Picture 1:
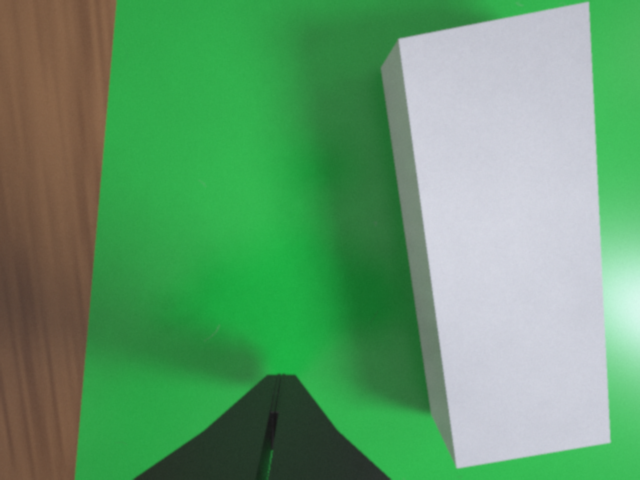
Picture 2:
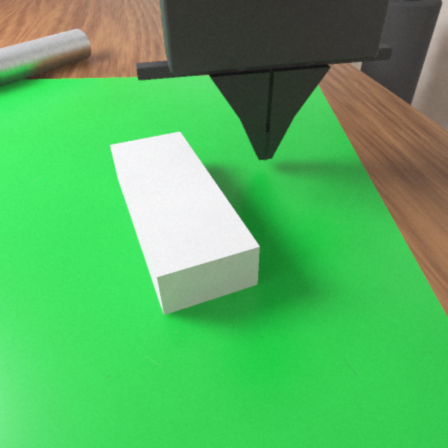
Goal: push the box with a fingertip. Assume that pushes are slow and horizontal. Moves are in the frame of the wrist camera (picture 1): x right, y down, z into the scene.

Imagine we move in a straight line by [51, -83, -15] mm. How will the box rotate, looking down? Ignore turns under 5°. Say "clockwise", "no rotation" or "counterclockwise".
clockwise
